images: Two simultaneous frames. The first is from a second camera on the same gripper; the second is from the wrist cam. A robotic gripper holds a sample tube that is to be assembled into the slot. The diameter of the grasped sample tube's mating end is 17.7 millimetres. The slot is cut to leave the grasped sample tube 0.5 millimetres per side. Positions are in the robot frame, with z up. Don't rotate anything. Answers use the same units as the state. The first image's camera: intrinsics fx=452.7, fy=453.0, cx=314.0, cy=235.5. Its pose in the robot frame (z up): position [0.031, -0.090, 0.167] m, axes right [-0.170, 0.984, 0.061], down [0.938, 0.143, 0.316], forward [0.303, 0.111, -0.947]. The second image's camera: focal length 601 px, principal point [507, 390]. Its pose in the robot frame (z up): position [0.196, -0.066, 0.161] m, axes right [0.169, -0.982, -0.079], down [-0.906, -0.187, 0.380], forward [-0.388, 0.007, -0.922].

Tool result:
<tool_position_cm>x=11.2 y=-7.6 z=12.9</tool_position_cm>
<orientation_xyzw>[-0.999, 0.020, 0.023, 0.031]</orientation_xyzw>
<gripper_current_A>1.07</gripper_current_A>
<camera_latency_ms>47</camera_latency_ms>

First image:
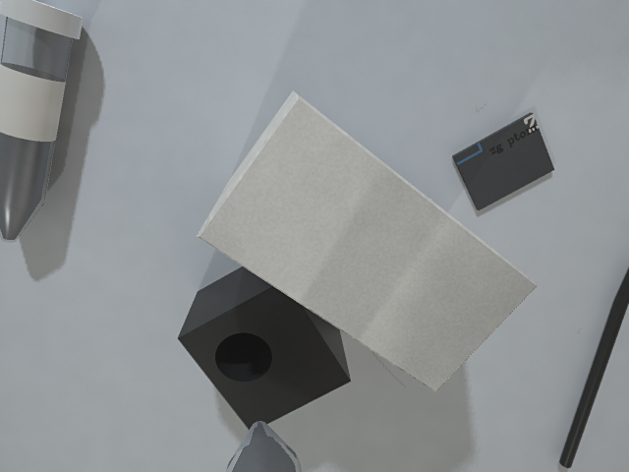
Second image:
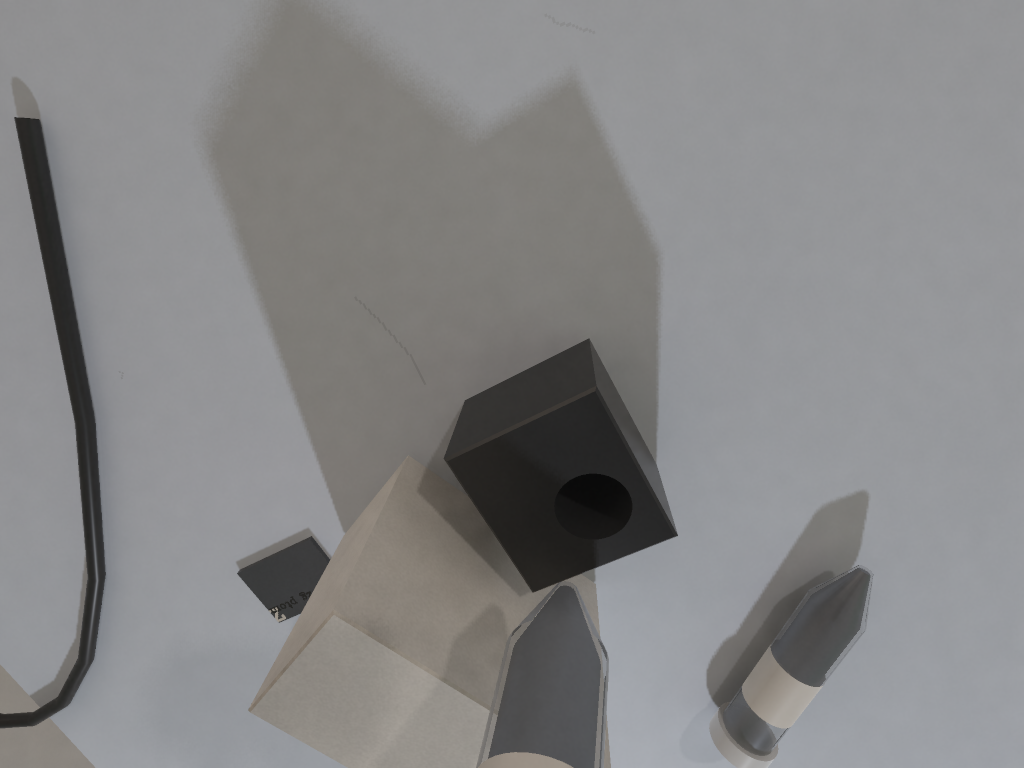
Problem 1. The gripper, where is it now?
x=11.2 y=-7.6 z=12.9
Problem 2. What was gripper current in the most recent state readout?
1.07 A
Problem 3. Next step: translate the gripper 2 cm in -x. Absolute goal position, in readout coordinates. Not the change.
x=9.2 y=-7.6 z=12.9
